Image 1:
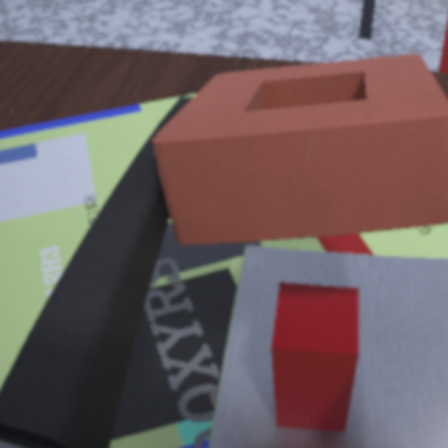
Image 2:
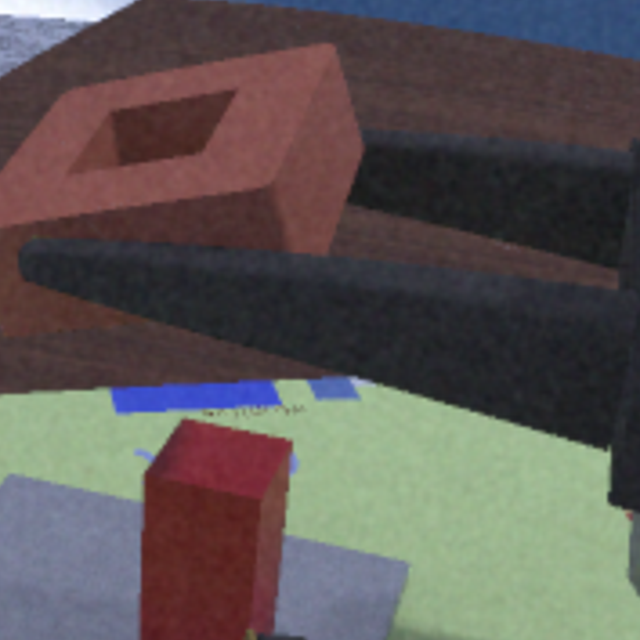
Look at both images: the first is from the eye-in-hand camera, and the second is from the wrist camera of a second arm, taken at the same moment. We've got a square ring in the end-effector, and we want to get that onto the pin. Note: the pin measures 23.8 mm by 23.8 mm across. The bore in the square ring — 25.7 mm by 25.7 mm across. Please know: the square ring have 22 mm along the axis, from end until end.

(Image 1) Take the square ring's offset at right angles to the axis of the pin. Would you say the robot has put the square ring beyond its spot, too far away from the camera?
Yes
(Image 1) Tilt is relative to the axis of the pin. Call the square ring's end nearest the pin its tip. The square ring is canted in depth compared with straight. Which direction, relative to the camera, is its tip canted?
Toward the camera
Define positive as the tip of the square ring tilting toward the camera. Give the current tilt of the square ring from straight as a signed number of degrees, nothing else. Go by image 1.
17
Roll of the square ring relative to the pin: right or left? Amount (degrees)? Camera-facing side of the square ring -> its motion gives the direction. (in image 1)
1° right
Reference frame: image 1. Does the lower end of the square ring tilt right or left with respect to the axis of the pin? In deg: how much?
11° right
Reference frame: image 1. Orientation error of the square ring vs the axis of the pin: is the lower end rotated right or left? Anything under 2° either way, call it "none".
right
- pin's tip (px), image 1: [317, 316]
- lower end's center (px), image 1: [320, 178]
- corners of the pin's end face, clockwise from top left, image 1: [279, 281], [359, 287], [359, 354], [271, 347]
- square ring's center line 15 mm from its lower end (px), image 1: [312, 118]
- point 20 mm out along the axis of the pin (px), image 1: [319, 273]
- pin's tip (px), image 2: [220, 456]
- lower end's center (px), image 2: [191, 236]
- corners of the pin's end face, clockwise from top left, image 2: [182, 417], [293, 440], [261, 499], [143, 473]
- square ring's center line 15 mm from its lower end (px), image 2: [165, 164]
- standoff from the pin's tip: 46.2 mm
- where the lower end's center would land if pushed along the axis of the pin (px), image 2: [182, 452]
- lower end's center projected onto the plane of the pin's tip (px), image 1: [313, 296]
